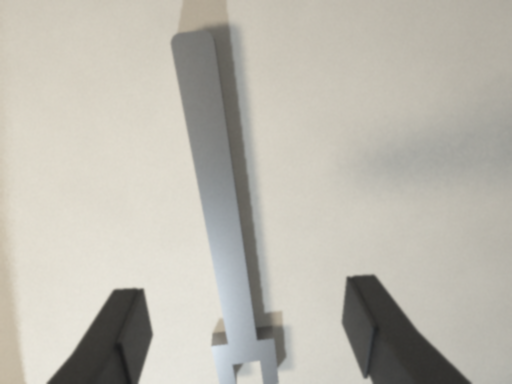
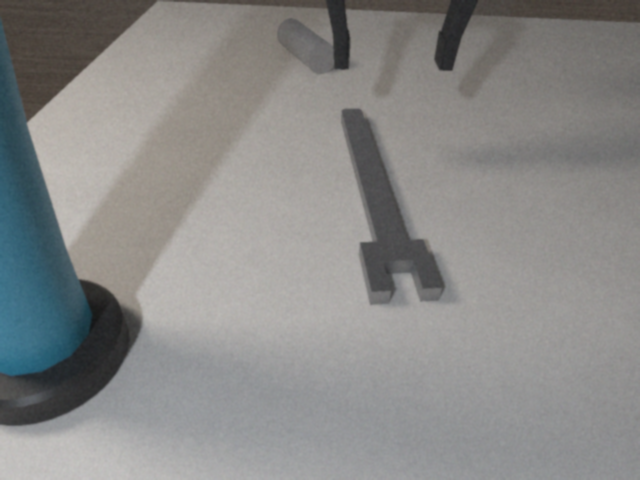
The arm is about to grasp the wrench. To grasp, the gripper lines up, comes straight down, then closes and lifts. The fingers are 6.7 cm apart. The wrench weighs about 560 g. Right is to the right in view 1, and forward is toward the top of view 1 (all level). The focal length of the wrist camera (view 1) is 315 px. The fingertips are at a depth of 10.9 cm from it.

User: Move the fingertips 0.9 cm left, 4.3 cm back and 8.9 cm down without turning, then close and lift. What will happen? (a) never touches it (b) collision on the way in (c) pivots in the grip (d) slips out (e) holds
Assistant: e

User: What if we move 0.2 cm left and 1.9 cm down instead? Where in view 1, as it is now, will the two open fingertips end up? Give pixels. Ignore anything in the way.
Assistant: [156, 275] and [323, 266]

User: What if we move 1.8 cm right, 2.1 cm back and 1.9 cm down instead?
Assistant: [210, 315] and [366, 306]

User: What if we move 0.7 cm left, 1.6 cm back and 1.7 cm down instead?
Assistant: [147, 311] and [309, 301]
